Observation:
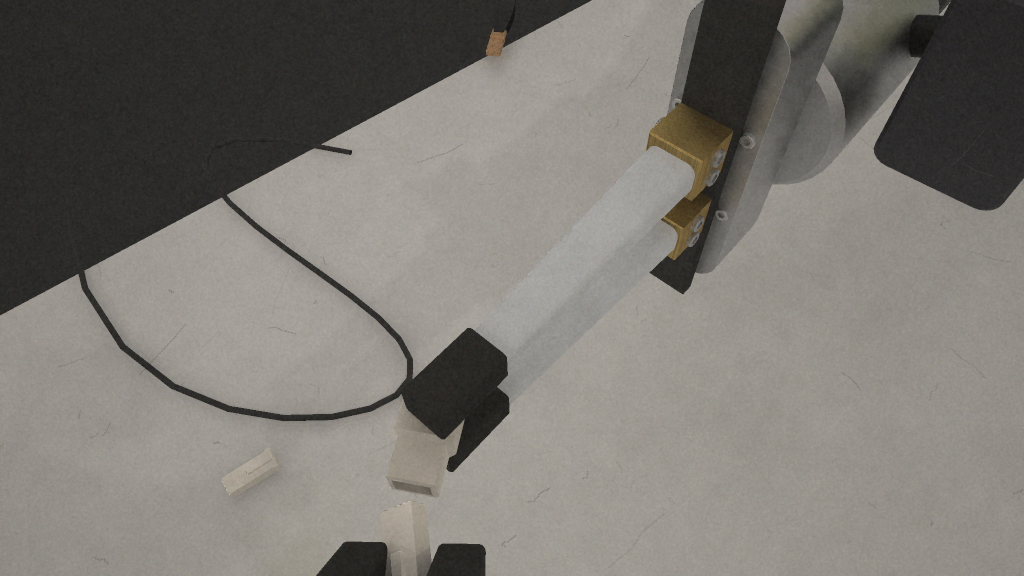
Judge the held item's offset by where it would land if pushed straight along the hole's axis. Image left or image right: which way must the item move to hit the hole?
Image right

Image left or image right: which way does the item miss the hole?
Image left

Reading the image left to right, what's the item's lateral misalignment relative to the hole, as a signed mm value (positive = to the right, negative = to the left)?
-1 mm

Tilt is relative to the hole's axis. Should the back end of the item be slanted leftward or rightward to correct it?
It should be slanted leftward.

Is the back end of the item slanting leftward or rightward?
It slants rightward.

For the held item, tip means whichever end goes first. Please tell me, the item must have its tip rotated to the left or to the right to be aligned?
To the right.

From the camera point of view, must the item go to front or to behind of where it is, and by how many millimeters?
To behind, 4 mm

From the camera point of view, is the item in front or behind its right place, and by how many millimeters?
In front, 4 mm

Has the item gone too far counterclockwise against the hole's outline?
Yes

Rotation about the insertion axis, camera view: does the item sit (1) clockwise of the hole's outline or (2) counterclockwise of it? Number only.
2

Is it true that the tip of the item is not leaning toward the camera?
Yes

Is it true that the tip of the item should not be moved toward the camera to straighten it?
No
